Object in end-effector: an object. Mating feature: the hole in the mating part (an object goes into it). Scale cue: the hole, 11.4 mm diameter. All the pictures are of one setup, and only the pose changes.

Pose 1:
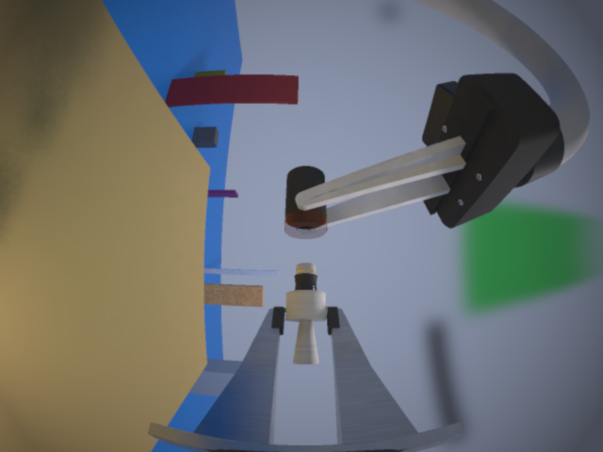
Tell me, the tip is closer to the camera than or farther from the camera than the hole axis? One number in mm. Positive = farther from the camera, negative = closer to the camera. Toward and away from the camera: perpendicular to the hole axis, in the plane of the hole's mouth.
0.1
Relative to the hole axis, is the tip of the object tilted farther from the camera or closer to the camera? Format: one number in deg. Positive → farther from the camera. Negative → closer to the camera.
0
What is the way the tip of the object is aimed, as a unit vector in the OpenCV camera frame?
[0.00, -0.90, 0.43]

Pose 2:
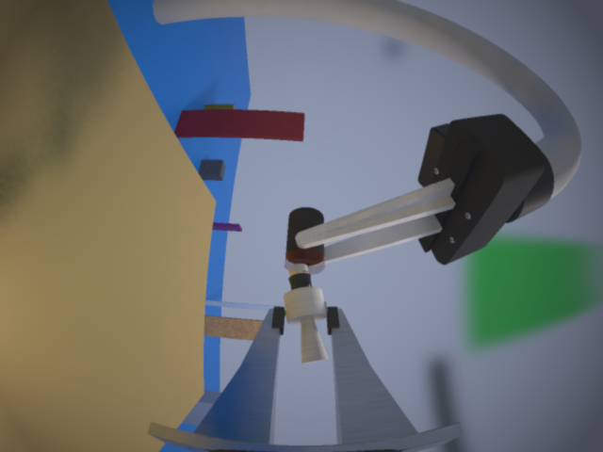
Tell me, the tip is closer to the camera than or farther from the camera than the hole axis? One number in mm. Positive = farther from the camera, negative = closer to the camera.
-16.0
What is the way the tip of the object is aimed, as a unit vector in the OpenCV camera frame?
[-0.17, -0.82, 0.55]

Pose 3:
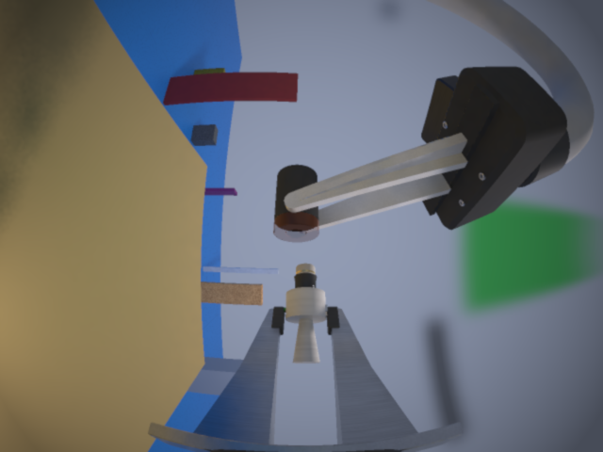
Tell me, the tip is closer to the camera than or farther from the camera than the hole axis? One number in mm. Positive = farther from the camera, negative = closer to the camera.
10.8
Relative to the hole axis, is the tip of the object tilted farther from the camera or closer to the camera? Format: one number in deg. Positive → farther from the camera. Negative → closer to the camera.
8
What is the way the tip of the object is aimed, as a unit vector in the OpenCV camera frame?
[-0.01, -0.83, 0.56]

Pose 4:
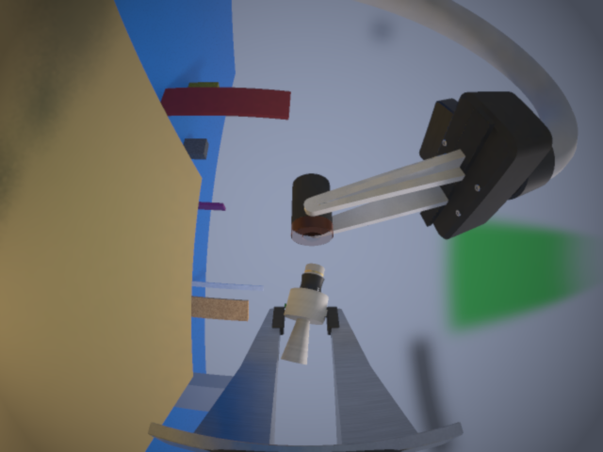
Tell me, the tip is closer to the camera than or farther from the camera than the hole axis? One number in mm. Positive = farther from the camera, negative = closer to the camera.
0.0
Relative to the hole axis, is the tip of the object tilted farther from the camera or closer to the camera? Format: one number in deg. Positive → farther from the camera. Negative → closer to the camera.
0
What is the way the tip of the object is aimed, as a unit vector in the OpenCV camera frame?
[0.21, -0.85, 0.47]

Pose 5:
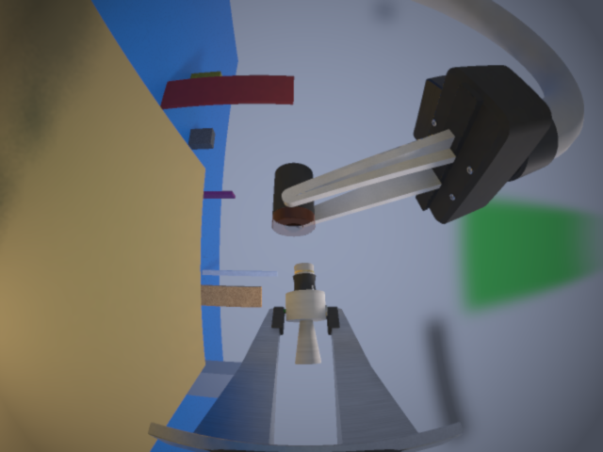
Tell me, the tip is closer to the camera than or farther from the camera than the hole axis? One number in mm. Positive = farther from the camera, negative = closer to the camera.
1.7
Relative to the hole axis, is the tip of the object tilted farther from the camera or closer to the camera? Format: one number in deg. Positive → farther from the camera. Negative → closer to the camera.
0
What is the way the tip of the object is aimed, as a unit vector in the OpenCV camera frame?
[-0.04, -0.90, 0.44]

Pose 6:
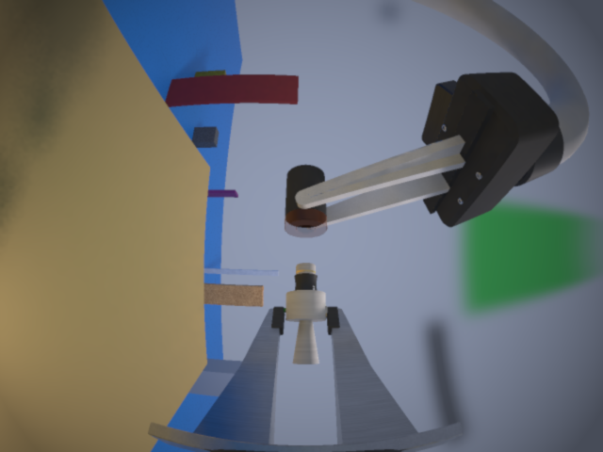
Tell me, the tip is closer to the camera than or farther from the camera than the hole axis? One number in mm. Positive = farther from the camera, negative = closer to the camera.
0.0
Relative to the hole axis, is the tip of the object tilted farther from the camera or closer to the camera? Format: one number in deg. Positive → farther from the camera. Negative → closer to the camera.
0
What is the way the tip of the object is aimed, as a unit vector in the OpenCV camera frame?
[0.00, -0.90, 0.43]

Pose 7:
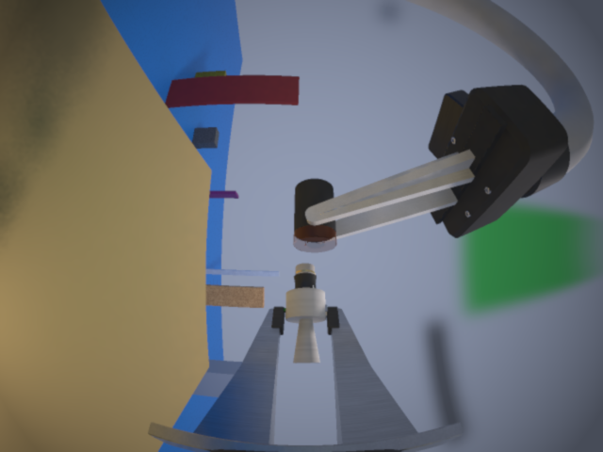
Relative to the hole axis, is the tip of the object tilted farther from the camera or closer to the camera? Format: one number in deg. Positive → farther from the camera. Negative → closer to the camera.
6
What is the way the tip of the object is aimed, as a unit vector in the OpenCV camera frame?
[-0.02, -0.85, 0.53]
